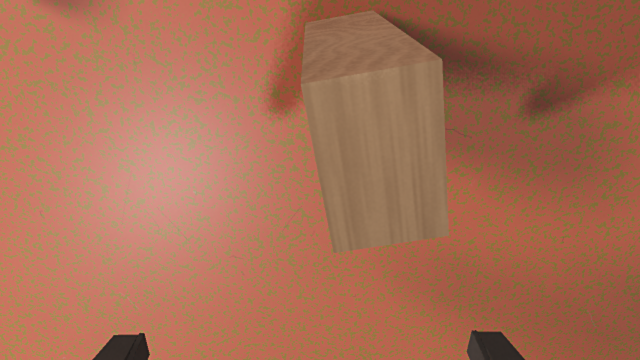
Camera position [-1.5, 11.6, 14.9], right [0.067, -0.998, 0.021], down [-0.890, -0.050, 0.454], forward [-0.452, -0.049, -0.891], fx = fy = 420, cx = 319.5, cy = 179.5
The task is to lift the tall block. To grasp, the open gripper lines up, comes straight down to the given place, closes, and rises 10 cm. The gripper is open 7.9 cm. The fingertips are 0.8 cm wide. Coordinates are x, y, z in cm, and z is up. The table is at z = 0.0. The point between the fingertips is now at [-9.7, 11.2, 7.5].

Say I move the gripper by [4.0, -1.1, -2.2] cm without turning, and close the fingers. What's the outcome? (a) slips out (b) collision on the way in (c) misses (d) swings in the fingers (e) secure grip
e
